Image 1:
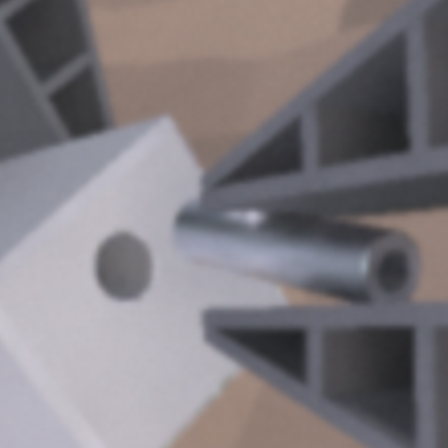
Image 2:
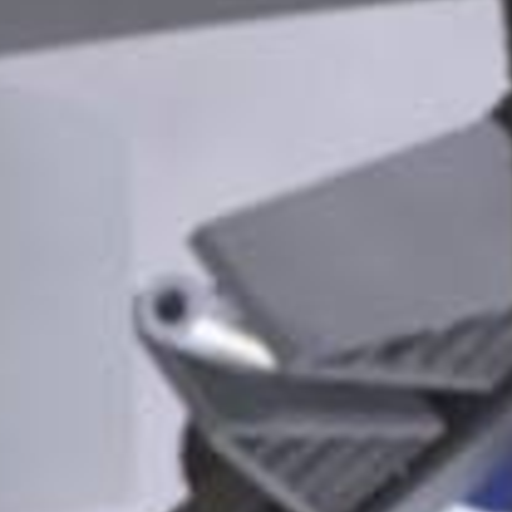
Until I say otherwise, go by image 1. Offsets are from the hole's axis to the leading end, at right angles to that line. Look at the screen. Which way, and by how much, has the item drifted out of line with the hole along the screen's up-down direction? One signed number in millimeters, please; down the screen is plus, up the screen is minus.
-2.9 mm

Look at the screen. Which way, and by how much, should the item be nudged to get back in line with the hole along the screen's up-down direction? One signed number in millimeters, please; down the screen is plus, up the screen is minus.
+2.9 mm

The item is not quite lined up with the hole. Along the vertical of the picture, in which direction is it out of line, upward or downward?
Upward

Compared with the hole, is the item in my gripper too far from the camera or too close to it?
It's too close to the camera.

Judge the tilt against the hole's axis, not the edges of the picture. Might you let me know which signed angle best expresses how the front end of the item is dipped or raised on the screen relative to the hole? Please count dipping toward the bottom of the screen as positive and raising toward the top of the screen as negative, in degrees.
-11°

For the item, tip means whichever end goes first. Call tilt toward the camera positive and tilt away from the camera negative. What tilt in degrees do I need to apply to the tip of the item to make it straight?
+2°
